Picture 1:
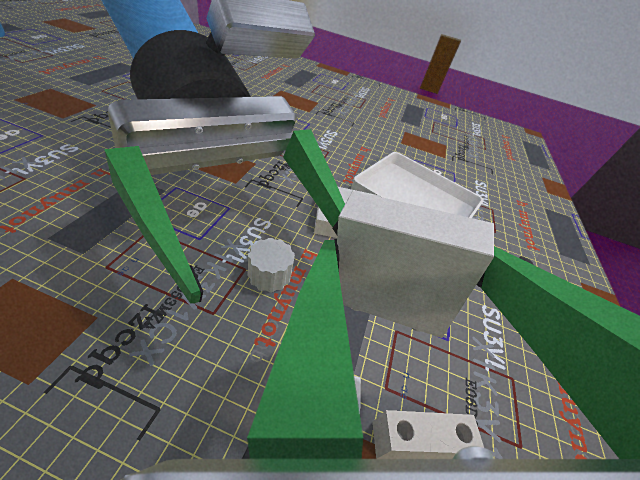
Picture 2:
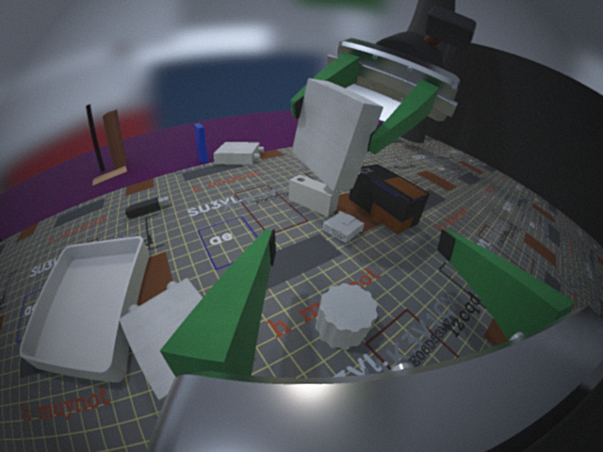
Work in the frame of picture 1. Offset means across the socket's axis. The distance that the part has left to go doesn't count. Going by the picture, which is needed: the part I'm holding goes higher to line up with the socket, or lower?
lower
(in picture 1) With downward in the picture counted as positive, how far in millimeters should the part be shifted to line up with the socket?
+47.1 mm
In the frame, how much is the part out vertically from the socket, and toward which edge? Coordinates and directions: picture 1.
47.1 mm, toward the top edge
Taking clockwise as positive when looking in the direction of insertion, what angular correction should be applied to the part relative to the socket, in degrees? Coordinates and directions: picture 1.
-21°
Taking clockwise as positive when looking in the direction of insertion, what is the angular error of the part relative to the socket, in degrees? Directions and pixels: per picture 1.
21°
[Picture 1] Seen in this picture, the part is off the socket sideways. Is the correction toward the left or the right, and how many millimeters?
Toward the right, 30.9 mm
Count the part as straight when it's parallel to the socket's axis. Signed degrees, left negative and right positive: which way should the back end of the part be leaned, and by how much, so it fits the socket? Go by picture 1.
+10°
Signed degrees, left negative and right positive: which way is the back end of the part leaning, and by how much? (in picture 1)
-10°
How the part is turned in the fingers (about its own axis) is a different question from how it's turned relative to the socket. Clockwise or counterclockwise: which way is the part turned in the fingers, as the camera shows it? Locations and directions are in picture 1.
clockwise
